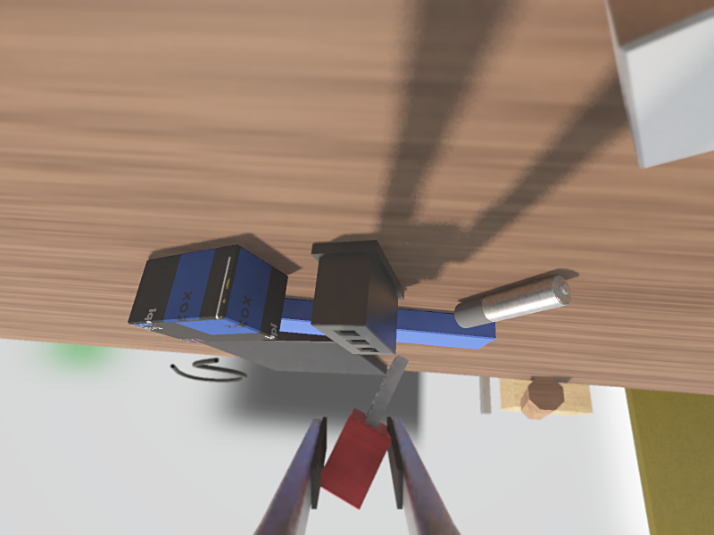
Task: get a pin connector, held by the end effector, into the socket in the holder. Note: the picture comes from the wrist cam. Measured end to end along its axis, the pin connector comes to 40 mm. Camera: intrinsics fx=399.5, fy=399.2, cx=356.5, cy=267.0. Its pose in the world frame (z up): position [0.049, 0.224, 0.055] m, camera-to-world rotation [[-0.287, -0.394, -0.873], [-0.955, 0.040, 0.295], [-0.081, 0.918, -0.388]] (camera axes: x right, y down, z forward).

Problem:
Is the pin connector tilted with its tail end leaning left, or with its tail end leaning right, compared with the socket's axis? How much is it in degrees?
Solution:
left, 23°
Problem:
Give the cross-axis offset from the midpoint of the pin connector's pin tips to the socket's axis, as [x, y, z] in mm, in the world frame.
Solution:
[4.7, 13.4, 0.0]
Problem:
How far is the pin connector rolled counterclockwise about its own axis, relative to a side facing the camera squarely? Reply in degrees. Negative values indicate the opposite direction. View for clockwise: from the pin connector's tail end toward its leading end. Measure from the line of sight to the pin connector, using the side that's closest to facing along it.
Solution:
-2
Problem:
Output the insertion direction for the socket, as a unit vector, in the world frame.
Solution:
[0.00, 0.00, -1.00]
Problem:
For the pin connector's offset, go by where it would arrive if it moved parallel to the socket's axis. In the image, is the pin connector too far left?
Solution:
No
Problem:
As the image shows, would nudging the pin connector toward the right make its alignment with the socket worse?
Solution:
Yes
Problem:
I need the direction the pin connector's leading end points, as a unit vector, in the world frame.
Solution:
[0.00, -0.41, -0.91]
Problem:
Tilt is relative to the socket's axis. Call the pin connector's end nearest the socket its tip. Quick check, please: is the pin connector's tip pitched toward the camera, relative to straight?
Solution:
Yes
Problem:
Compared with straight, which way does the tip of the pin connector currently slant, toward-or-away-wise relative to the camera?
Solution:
Toward the camera
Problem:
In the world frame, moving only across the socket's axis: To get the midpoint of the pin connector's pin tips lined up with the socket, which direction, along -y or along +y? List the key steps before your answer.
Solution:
Move right ≈ -14.2 mm, along [-0.25, -0.97, 0.00]
Move farther from the camera ≈ -1.2 mm, along [-0.97, 0.25, 0.00]
y: -14.2 × -0.97 + -1.2 × 0.25 = 13.5 mm
Final answer: +y
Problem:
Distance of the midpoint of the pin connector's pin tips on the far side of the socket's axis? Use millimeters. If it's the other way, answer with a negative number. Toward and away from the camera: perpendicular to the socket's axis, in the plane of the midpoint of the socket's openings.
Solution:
1.2
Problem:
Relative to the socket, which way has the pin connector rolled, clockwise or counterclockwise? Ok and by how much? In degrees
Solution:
clockwise, 17°
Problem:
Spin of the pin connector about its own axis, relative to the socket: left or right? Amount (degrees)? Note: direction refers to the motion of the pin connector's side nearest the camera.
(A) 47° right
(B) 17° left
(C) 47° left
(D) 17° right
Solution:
D
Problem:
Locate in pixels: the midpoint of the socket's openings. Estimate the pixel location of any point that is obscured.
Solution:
(358, 342)
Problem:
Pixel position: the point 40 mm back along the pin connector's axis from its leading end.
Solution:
(342, 479)
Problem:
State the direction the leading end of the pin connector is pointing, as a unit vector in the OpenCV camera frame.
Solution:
[0.46, -0.86, 0.23]
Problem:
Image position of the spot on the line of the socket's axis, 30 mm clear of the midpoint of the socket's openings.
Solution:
(350, 440)
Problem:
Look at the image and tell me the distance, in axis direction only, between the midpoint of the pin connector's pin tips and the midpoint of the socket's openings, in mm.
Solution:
4.6 mm
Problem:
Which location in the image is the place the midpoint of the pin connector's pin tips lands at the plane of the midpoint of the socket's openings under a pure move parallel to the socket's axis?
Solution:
(400, 346)
